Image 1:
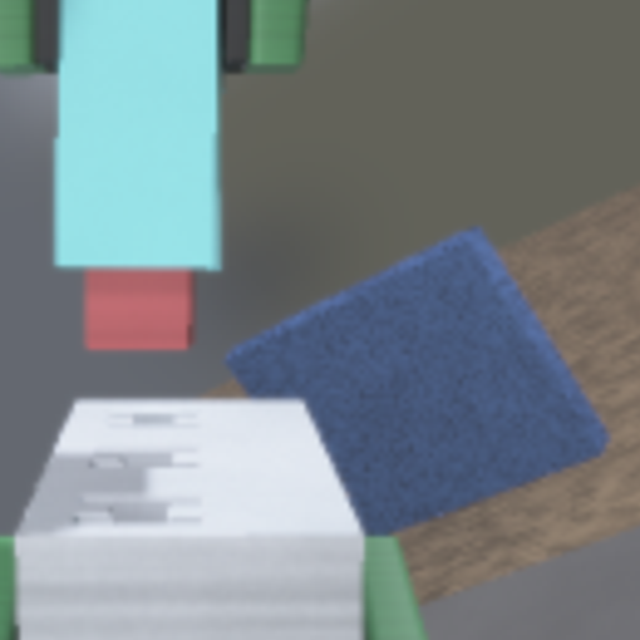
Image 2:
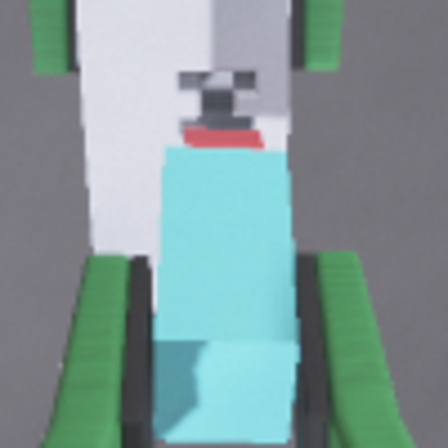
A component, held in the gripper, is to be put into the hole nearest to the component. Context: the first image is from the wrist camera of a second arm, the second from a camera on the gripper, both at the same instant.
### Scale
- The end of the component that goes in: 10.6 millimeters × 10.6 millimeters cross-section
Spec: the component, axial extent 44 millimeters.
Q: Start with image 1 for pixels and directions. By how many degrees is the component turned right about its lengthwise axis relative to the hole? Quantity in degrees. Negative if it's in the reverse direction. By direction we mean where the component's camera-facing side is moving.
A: -3.5
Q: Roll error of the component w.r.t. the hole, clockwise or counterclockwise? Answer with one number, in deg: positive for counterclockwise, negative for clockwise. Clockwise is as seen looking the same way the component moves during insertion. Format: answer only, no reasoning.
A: -3.5
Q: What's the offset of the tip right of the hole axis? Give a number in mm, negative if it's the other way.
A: -0.6
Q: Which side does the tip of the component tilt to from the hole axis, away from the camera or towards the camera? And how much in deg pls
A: 4.9 degrees towards
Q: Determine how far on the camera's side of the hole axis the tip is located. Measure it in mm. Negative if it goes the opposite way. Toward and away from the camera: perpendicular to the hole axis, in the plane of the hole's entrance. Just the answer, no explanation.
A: -1.9
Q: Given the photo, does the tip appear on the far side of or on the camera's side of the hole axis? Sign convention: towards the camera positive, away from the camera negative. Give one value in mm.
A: -1.9
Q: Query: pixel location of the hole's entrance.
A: [147, 456]
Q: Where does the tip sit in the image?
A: [141, 348]
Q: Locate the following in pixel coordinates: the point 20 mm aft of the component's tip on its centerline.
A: [143, 162]
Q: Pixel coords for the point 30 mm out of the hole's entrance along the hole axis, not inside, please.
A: [147, 174]
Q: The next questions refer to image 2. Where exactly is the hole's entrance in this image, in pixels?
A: [216, 106]
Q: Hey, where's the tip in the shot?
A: [221, 159]
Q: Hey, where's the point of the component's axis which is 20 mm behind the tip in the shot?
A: [222, 253]
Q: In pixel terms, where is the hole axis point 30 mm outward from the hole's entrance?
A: [217, 224]
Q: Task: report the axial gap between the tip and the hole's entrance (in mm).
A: 11.4
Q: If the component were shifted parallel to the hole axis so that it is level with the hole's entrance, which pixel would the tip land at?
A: [221, 117]
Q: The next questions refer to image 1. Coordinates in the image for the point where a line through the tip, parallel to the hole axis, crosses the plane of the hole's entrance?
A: [141, 453]
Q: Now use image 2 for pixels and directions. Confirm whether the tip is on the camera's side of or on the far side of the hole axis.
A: Far side
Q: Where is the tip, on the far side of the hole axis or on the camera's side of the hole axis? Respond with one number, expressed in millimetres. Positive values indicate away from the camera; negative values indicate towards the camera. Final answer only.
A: +1.9
